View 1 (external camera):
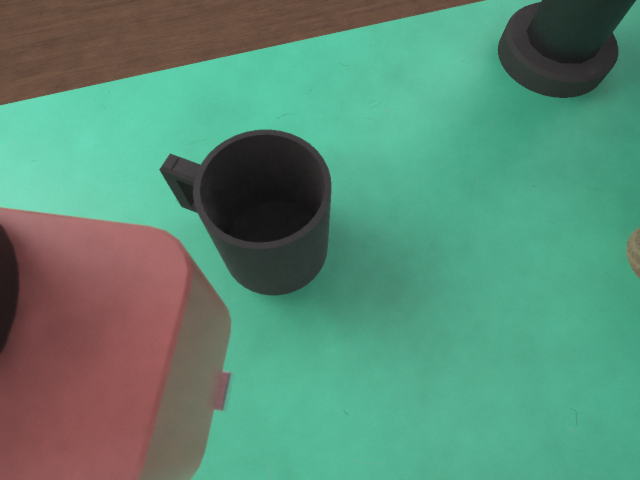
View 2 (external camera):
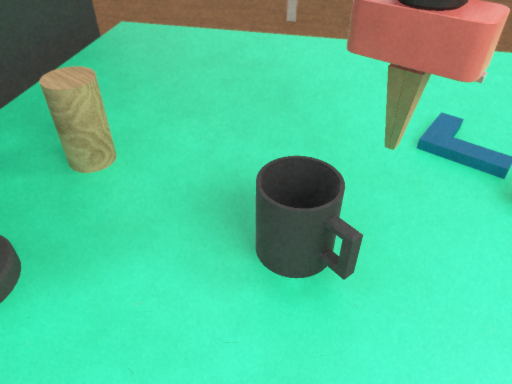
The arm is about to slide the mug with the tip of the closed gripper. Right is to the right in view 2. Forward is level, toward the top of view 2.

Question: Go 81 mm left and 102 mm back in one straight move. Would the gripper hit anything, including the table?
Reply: Yes
